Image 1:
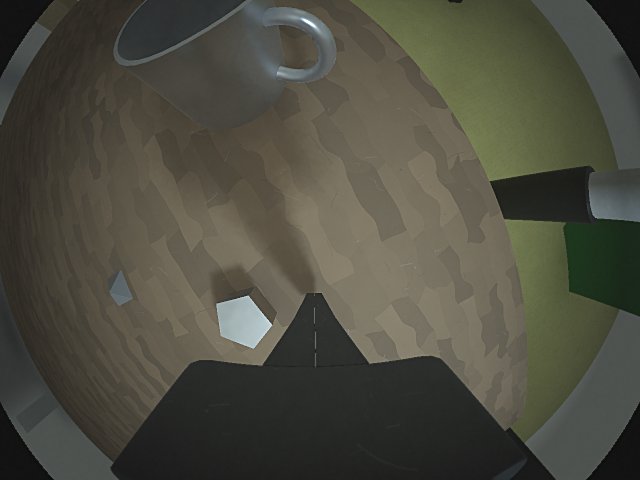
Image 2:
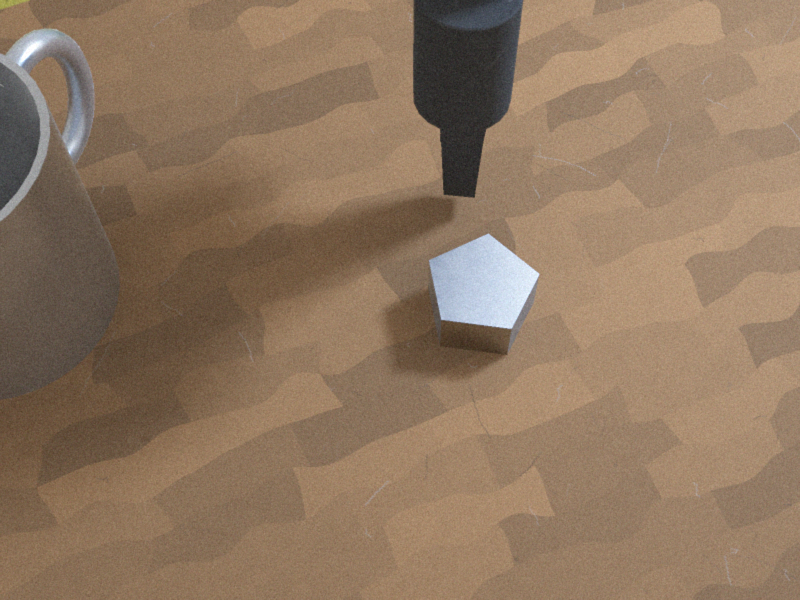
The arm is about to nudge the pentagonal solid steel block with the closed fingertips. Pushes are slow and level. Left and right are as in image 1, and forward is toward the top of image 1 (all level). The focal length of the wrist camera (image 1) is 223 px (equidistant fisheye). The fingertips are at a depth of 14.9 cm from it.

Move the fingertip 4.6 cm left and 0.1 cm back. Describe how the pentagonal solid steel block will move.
It slides, and turns counterclockwise by about 20° (seen from above).
